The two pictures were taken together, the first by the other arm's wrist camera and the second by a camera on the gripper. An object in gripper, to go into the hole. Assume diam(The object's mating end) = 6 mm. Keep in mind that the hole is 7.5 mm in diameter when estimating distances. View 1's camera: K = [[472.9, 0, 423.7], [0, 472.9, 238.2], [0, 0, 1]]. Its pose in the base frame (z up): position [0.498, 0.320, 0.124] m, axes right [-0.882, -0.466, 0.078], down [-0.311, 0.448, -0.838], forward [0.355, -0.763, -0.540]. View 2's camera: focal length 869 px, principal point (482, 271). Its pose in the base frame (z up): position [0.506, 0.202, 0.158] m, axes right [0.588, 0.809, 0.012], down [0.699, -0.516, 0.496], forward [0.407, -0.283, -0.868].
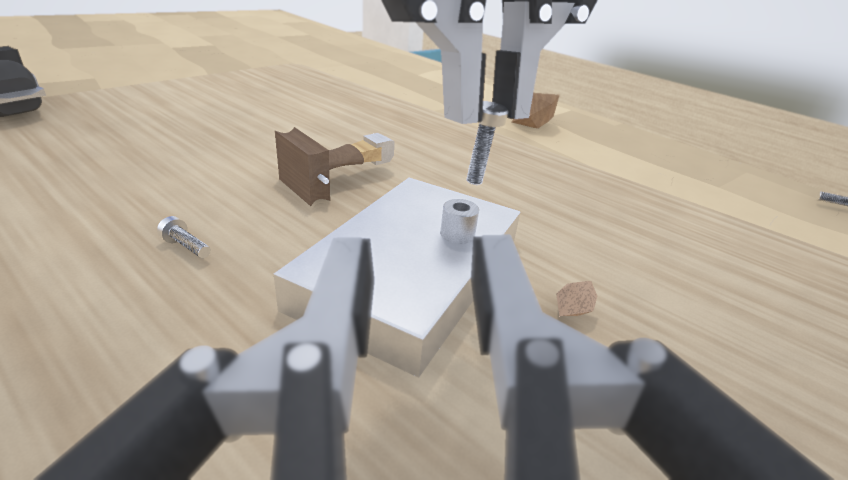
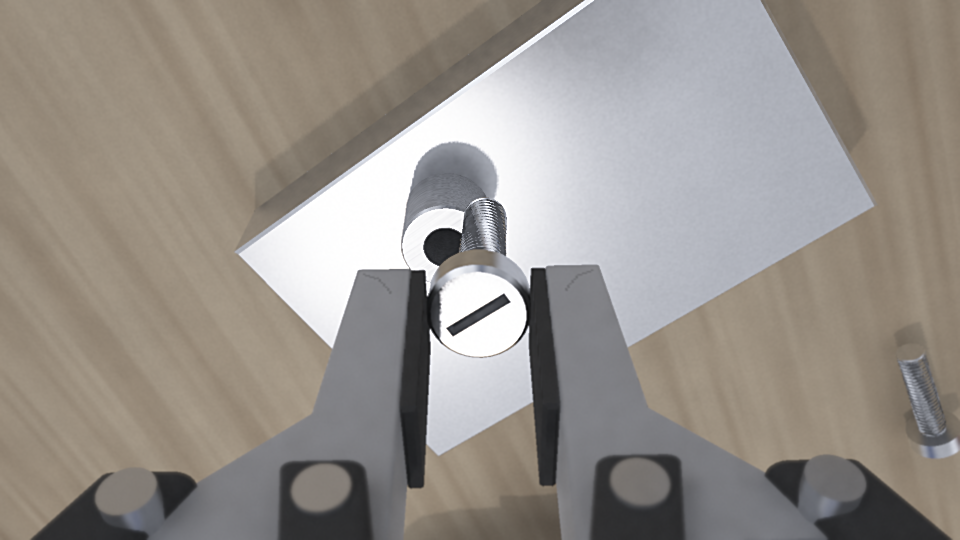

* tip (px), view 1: (474, 181)
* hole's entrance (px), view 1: (461, 206)
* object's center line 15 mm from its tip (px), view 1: (483, 142)
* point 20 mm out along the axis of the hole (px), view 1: (467, 161)
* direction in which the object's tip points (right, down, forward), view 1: [-0.15, 0.81, 0.57]
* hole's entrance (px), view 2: (445, 247)
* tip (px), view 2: (485, 216)
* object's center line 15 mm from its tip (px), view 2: (481, 264)
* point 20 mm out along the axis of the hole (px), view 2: (442, 313)
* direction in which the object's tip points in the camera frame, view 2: [0.03, -0.44, 0.90]
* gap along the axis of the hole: 20 mm
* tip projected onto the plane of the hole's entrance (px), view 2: (483, 161)
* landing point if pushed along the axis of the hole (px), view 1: (467, 227)

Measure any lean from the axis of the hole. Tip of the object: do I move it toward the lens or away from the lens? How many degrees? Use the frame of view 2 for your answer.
Toward the lens, 3.8°

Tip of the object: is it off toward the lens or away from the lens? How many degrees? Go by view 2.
Away from the lens, 3.8°

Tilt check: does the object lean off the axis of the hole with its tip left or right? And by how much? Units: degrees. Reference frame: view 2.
2.6 deg right

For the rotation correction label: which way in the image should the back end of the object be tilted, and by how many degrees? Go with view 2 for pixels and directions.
Right, 2.6°

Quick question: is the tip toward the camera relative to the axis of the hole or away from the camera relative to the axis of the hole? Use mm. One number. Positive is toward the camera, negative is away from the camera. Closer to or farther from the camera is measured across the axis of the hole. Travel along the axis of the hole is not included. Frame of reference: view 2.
15

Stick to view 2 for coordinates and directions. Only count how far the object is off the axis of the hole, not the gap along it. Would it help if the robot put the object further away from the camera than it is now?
Yes

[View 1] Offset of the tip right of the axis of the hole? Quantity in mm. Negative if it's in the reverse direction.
3

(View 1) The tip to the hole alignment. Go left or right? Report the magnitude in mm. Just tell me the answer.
3 mm left
